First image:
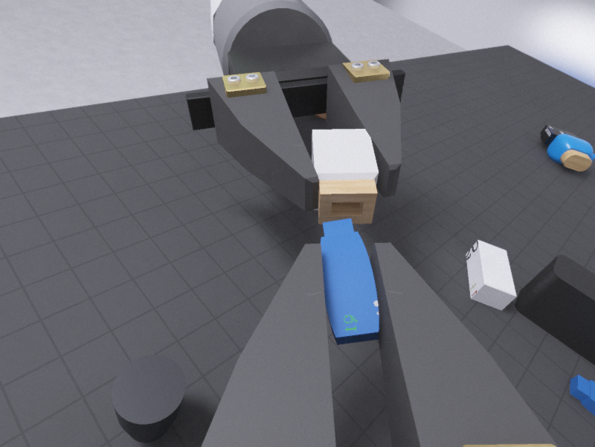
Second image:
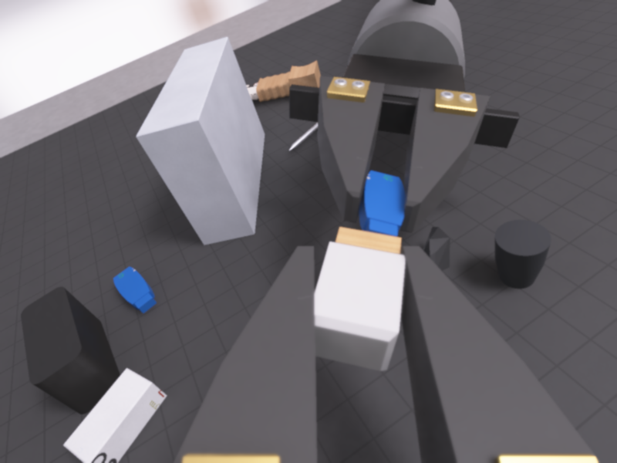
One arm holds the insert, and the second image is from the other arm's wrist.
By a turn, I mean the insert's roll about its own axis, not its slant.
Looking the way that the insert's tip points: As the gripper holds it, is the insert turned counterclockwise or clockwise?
Counterclockwise
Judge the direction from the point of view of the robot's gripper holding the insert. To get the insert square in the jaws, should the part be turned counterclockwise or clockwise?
Clockwise
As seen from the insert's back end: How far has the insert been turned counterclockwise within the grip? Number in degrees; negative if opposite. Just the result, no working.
8
